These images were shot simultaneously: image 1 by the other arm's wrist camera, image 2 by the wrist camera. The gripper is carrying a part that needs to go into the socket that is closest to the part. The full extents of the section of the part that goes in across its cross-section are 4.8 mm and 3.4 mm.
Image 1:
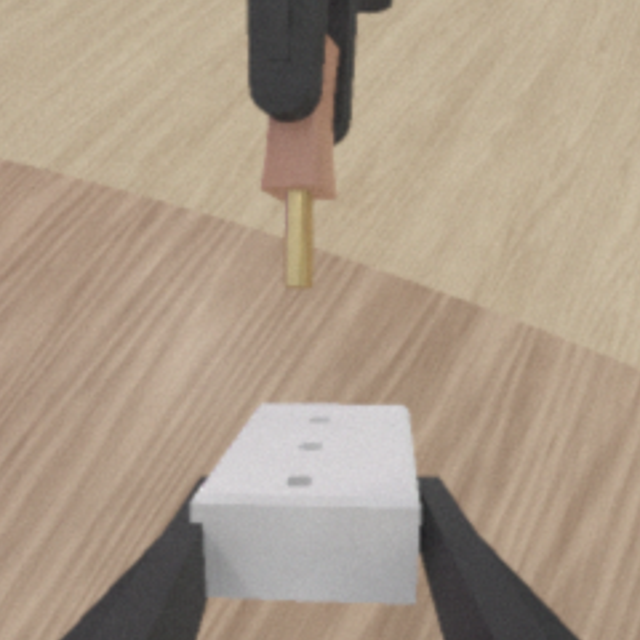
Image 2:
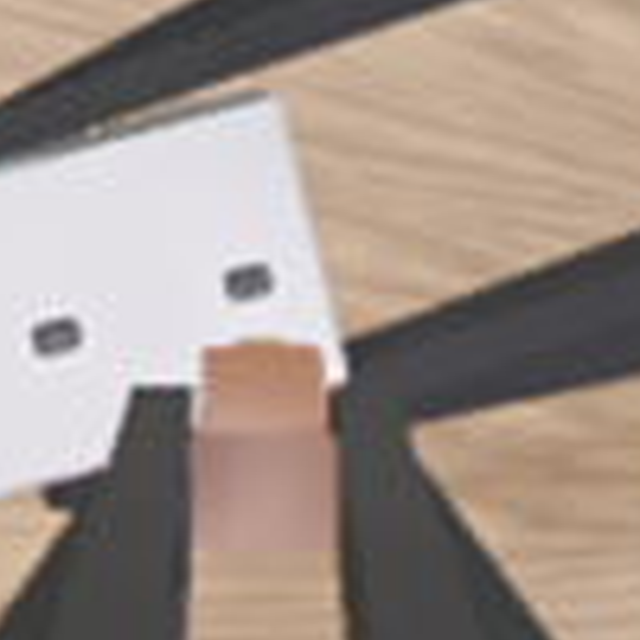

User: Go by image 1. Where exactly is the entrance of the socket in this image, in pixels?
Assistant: (299, 481)

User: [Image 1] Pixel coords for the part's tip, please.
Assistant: (298, 287)

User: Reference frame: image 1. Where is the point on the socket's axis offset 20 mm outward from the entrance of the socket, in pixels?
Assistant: (298, 348)

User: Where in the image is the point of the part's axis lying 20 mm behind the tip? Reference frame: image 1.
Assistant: (300, 156)

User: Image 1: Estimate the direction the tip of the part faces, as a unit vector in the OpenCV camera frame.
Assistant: [-0.01, 0.99, 0.16]

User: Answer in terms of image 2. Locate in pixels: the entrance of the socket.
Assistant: (248, 283)

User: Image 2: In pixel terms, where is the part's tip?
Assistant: (261, 353)

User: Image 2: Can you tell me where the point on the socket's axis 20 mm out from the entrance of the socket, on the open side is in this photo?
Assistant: (282, 320)

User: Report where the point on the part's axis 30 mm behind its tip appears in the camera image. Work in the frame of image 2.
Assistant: (262, 454)

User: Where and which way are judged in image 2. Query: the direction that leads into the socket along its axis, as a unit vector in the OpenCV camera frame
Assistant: [-0.19, -0.26, 0.95]

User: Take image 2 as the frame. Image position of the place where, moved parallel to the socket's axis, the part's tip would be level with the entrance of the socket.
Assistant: (215, 295)

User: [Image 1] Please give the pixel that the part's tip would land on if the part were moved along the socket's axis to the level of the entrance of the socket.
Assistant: (299, 474)

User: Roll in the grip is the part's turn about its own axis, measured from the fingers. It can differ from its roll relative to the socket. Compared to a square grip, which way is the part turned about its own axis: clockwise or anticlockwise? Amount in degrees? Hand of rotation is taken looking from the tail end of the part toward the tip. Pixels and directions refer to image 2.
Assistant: Can't tell exactly from this view: probably between 20° clockwise and 13° anticlockwise. A closer look or another angle would help.

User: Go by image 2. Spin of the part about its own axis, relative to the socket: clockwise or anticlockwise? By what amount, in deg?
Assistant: Can't tell exactly from this view: somewhere between 29° clockwise and 4° anticlockwise. A closer look or another angle would help.

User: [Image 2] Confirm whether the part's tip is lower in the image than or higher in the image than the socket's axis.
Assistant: lower

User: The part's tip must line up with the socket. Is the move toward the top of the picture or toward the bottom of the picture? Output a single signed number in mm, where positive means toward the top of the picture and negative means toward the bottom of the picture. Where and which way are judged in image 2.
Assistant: 1

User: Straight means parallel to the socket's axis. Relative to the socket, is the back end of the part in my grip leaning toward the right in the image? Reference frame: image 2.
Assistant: No

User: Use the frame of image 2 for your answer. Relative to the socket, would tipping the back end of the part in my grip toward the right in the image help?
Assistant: Yes

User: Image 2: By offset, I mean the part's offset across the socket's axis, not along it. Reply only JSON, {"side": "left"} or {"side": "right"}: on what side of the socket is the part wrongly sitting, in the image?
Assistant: {"side": "left"}

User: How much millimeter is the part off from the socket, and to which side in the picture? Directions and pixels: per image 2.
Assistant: 3 mm to the left

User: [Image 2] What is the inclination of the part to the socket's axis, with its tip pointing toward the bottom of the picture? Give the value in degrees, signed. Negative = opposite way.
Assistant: -2

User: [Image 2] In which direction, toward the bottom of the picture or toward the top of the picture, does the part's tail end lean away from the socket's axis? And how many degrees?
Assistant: down, 2°

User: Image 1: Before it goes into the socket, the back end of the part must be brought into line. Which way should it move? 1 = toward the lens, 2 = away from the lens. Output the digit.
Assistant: 1

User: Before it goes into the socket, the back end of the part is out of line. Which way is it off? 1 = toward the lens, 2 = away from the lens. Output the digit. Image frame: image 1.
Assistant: 2
